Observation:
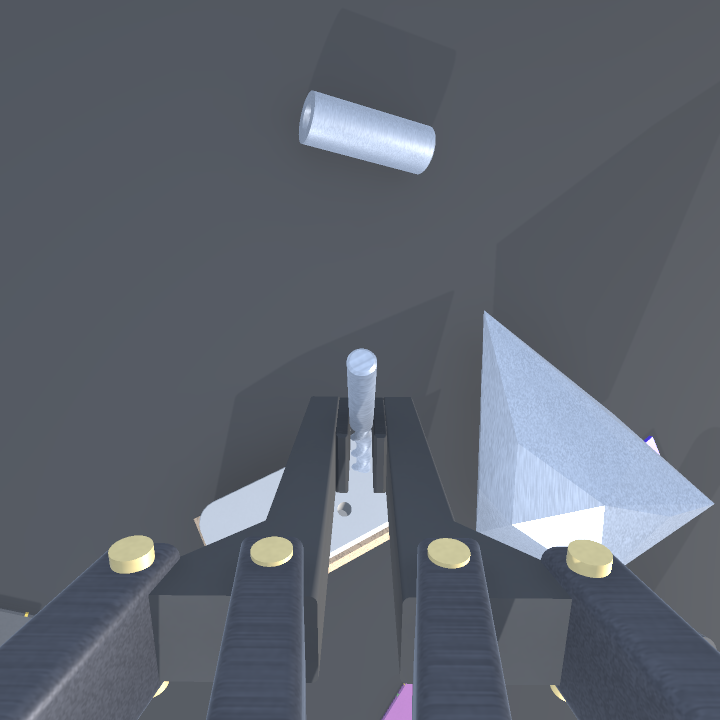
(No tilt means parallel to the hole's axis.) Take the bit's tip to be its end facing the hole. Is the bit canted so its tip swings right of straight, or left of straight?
Right
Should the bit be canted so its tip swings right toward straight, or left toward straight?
Left
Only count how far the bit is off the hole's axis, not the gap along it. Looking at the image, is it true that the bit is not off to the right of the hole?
Yes
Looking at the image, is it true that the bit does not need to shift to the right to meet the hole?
No
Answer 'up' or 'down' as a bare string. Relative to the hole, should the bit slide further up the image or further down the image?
up
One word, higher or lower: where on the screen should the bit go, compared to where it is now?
higher
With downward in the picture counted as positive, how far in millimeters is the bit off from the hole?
+2.7 mm
